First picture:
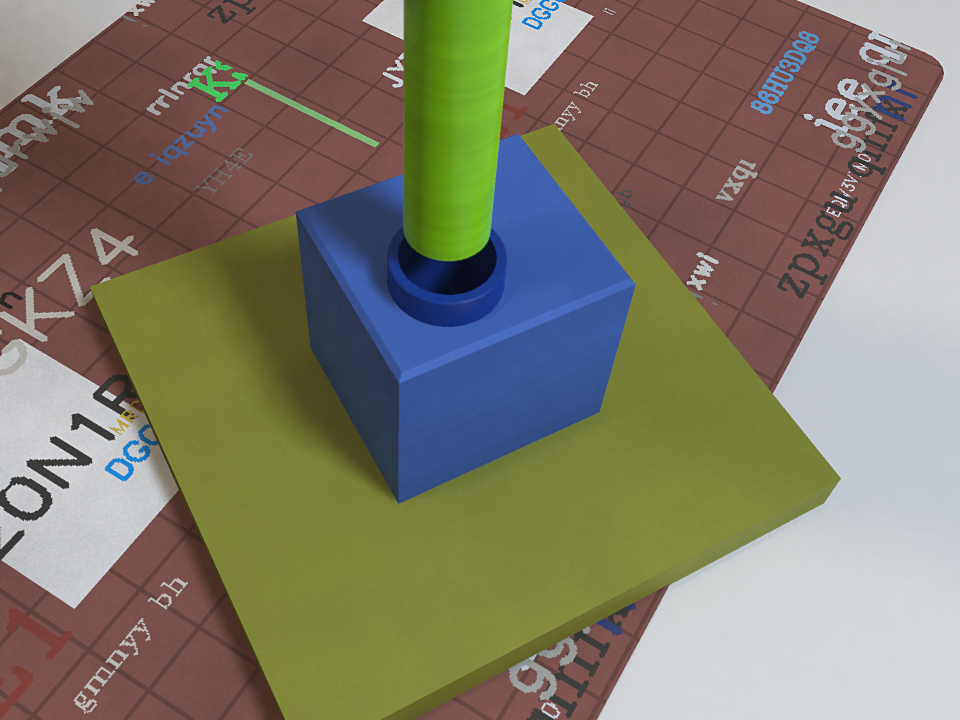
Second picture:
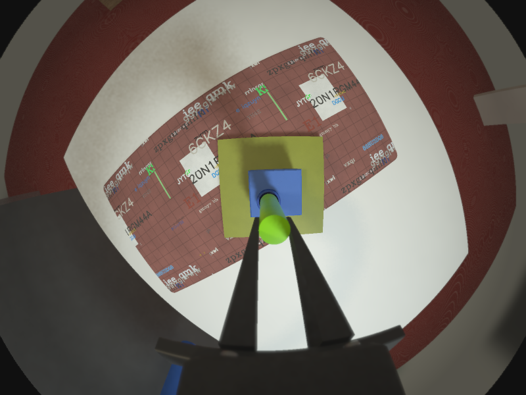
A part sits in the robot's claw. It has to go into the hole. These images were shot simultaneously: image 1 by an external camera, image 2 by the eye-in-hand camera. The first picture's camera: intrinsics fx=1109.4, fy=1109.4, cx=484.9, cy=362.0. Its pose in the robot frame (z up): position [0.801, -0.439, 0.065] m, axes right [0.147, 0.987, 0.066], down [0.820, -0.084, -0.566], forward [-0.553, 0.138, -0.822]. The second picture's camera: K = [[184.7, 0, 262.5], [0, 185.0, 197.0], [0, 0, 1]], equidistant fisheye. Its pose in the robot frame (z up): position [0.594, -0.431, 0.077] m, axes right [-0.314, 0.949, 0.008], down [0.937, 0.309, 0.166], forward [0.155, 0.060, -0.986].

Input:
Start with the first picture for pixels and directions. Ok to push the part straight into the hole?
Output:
Yes. It's lined up and straight, so slide it straight in.
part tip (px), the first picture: [446, 227]
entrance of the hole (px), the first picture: [447, 255]
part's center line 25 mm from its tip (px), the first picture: [450, 149]
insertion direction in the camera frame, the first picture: [-0.07, 0.57, 0.82]
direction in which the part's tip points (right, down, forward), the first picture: [-0.06, 0.57, 0.82]
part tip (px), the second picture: [269, 202]
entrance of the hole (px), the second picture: [268, 201]
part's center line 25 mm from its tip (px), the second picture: [269, 207]
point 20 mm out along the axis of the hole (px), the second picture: [269, 205]
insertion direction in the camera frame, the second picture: [-0.01, -0.17, 0.99]
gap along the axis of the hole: 9 mm
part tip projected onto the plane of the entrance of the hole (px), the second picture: [268, 201]
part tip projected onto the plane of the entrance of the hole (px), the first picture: [445, 253]
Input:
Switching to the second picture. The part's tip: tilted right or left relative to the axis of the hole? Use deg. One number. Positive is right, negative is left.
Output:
0.1
